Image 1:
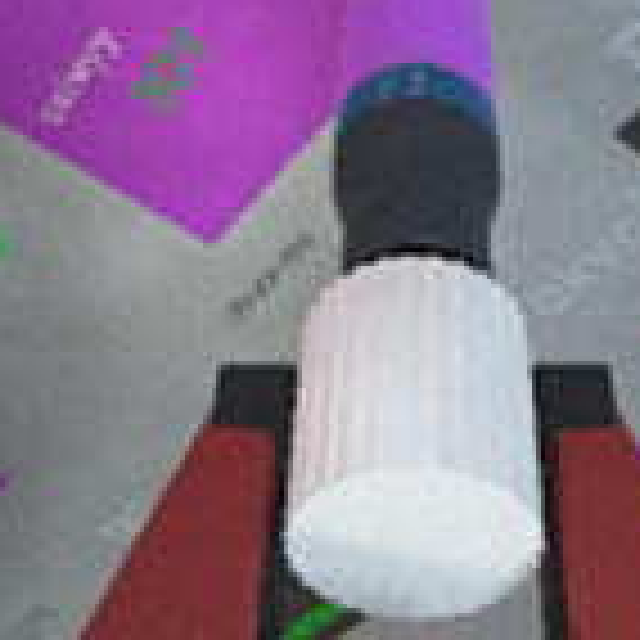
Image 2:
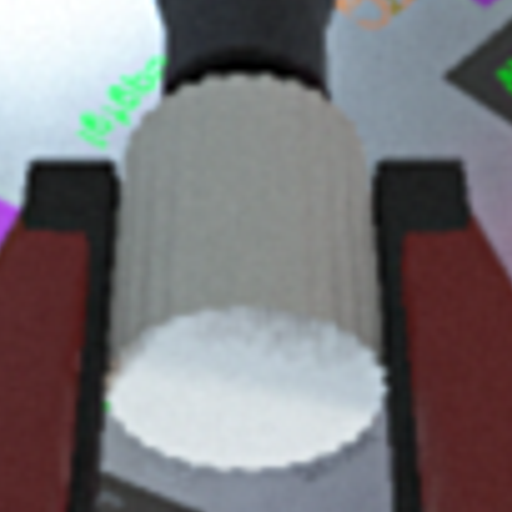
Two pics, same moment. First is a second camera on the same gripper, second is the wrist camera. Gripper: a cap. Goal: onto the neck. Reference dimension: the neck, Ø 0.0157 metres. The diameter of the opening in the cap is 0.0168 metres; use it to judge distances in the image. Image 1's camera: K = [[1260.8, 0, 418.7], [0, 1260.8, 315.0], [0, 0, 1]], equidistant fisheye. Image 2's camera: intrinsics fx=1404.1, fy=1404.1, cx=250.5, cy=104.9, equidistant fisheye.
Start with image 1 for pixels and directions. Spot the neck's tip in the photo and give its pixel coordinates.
(416, 301)
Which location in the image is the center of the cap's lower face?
(415, 341)
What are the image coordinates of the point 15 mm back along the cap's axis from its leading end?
(414, 461)
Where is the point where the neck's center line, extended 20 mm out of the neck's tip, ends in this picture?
(415, 453)
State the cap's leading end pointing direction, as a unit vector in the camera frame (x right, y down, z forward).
[0.00, -0.68, 0.73]
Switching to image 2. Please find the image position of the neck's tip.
(244, 112)
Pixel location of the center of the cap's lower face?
(245, 166)
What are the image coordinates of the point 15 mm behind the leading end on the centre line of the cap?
(245, 297)
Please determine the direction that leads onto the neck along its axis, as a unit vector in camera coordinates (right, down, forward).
[0.00, -0.68, 0.73]
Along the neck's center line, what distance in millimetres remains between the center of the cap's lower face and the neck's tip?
6.3 mm
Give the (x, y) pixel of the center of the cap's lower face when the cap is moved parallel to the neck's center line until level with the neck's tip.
(245, 116)
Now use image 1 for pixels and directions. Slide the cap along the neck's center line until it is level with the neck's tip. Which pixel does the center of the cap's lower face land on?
(415, 297)
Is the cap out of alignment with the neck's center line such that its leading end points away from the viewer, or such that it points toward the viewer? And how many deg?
0°
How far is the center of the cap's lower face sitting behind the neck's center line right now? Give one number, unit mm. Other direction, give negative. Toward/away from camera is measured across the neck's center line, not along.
-0.5
